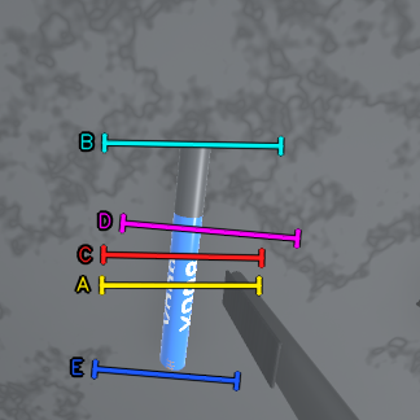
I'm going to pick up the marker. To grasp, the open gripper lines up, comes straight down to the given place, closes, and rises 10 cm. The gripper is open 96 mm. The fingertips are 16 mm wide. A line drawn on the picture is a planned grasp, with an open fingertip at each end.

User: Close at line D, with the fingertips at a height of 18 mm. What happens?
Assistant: The fingers miss it, and close on air.
